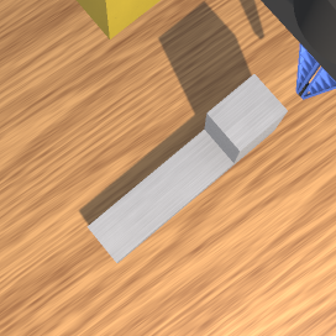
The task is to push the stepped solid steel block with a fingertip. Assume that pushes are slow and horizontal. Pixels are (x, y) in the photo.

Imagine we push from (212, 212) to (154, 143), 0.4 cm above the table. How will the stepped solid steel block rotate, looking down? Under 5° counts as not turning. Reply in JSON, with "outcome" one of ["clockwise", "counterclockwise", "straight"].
{"outcome": "clockwise"}
